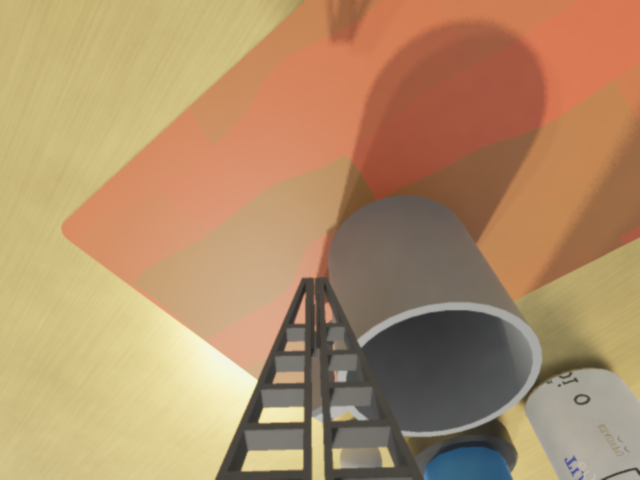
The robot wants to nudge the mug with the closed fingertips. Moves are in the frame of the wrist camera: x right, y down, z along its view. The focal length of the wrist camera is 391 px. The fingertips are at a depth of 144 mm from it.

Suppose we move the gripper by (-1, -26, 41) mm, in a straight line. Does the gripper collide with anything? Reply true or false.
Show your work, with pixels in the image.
Path of the gripper's tip: (314, 281) to (313, 216)
Height above the table: 77 mm to 28 mm
Nothing is in the way.
Answer: false
